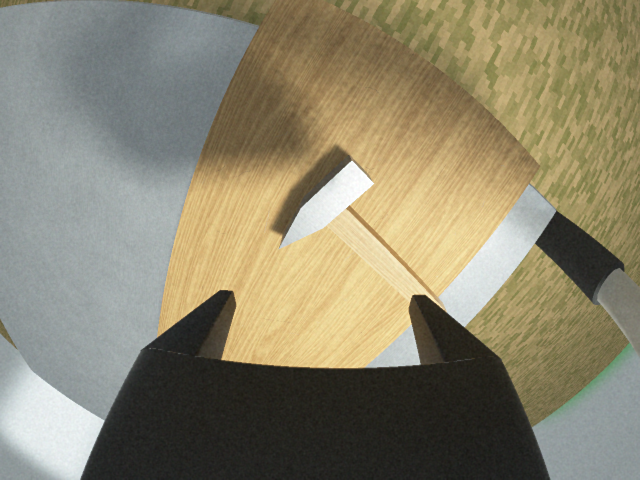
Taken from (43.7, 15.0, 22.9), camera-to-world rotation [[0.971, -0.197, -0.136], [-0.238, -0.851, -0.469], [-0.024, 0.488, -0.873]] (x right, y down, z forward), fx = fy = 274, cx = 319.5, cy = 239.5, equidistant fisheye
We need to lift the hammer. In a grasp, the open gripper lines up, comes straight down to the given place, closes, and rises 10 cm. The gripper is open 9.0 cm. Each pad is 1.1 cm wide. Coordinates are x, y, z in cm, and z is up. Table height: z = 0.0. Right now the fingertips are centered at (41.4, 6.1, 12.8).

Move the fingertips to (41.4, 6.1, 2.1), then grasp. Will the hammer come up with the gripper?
Yes.

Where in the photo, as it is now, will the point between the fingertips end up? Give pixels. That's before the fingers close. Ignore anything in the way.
(324, 214)

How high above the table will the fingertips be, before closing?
2.1 cm

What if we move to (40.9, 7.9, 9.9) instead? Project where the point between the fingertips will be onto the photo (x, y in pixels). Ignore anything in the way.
(306, 244)

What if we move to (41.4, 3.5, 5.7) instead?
(331, 263)
